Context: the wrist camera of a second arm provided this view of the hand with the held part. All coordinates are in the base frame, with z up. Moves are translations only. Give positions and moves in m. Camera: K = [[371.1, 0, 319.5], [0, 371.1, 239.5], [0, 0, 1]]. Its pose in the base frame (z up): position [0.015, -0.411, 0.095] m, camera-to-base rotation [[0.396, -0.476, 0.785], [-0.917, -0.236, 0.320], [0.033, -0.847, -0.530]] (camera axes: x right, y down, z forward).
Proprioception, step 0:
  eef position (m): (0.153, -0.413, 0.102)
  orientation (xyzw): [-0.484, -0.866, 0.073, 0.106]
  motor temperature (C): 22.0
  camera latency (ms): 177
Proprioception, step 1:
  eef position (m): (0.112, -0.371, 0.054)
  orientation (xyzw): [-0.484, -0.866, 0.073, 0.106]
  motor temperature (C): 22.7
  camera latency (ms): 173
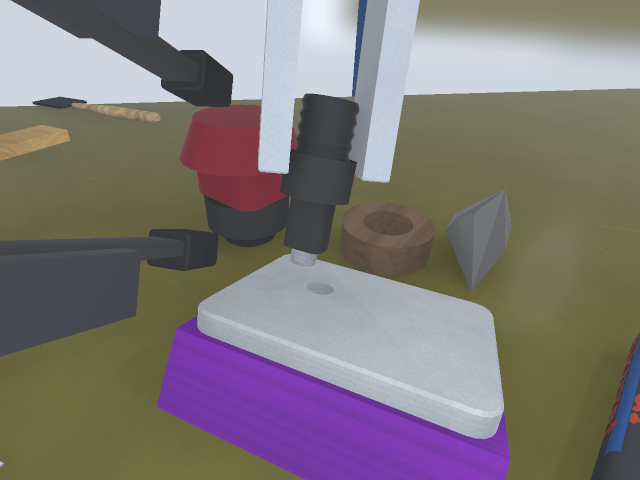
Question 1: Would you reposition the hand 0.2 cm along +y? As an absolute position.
(0.112, -0.369, 0.054)
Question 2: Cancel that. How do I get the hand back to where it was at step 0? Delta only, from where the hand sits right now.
(0.041, -0.042, 0.048)
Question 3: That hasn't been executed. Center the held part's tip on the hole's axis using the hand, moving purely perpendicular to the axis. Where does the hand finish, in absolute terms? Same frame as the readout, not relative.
(0.118, -0.376, 0.052)
